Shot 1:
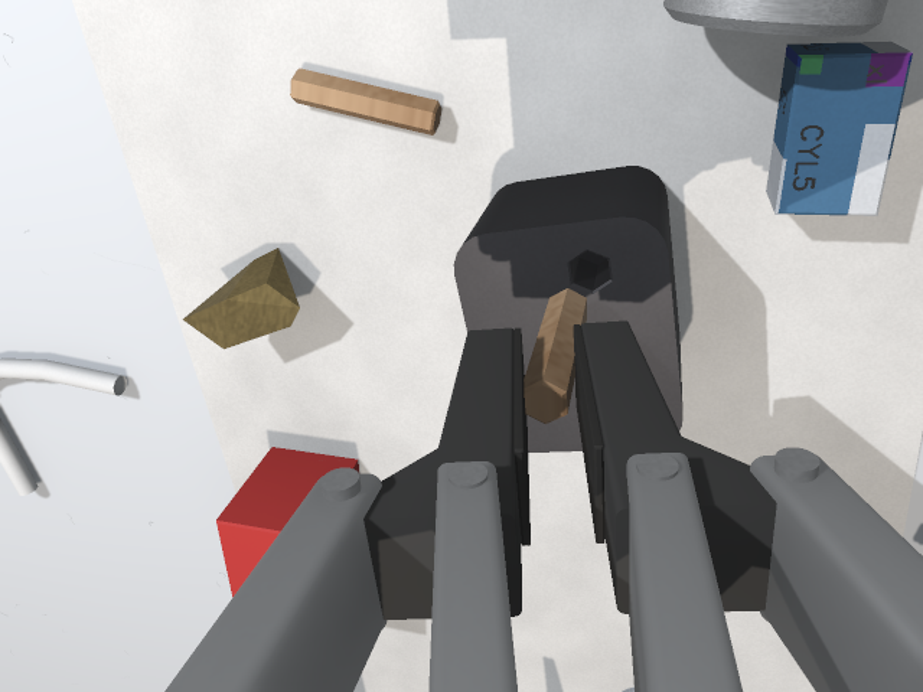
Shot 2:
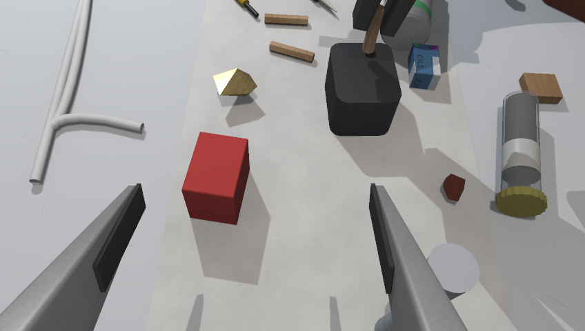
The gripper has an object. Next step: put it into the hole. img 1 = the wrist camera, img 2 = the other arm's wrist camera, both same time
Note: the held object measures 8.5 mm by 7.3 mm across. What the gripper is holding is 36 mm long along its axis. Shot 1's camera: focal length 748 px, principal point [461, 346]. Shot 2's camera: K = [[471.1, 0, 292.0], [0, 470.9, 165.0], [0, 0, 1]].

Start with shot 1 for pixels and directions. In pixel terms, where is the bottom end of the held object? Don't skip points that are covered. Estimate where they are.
[568, 306]

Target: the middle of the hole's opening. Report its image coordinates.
[590, 272]

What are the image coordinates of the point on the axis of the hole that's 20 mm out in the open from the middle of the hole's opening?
[580, 314]

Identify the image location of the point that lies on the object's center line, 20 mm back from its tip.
[556, 354]

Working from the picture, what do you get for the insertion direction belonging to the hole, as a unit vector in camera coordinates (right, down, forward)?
[0.23, -0.47, 0.85]

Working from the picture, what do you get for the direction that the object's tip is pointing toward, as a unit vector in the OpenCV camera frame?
[0.23, -0.47, 0.85]

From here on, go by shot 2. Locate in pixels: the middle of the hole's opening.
[370, 53]

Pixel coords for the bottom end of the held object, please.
[367, 50]

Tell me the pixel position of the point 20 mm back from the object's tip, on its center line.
[373, 27]

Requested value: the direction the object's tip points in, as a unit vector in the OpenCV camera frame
[-0.05, 0.53, 0.85]

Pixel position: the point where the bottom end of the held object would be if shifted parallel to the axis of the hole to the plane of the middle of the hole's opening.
[365, 57]

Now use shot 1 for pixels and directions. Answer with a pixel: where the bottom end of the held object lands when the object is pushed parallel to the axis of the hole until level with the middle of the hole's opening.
[572, 291]

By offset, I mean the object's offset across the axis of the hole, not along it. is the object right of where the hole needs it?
no

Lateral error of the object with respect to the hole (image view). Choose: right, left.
Left

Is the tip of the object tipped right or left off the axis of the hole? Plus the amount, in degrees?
0 degrees

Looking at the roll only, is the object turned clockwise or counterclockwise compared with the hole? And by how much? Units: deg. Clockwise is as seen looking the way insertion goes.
6 degrees clockwise

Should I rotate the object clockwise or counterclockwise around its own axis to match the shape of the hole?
counterclockwise

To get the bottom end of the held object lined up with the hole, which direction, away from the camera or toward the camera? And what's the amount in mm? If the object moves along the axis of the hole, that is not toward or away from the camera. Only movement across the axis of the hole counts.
5.1 mm toward

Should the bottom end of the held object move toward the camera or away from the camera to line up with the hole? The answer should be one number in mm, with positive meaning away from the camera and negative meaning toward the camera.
-5.1
